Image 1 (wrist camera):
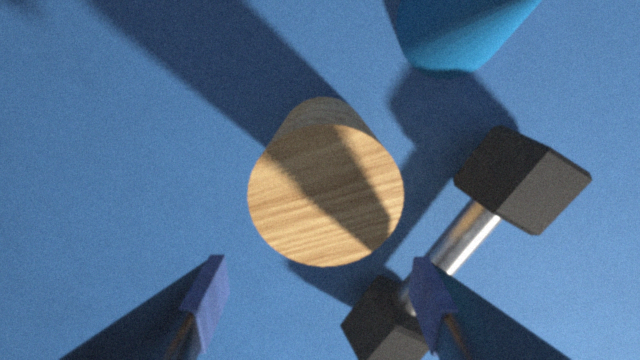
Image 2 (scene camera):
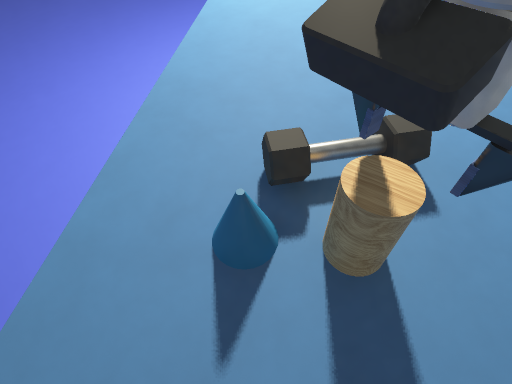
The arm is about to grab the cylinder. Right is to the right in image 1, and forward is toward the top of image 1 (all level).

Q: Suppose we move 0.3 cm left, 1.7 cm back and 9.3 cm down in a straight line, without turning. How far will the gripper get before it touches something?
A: About 6.0 cm
